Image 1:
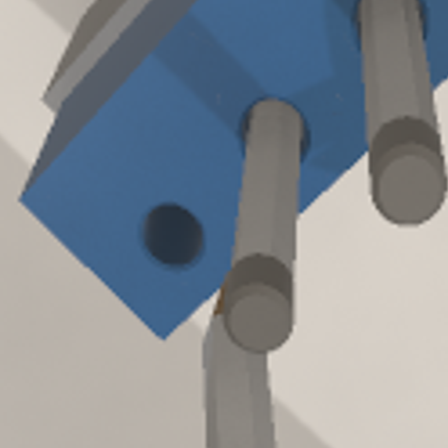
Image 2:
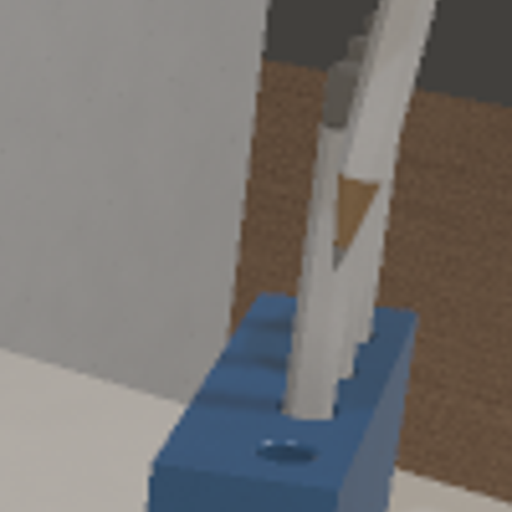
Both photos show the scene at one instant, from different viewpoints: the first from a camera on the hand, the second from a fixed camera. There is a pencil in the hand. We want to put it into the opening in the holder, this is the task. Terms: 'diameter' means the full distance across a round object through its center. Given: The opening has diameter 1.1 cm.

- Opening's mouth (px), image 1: [172, 237]
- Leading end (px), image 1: [228, 274]
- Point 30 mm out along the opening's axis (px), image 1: [155, 315]
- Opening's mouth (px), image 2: [286, 451]
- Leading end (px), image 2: [335, 269]
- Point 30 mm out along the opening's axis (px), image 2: [306, 296]
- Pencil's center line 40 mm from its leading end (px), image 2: [393, 55]
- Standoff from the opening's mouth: 31.4 mm
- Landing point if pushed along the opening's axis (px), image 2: [312, 429]
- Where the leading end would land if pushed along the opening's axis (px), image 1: [239, 194]
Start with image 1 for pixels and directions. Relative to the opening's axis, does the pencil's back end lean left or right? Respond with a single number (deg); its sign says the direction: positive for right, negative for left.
6
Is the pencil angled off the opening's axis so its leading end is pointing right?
No
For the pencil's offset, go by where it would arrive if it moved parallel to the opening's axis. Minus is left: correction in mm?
-10.3 mm
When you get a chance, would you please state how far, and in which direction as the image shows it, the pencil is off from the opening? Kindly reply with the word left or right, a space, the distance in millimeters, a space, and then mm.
right 10.3 mm
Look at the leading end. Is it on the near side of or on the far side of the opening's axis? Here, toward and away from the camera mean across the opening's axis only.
Near side
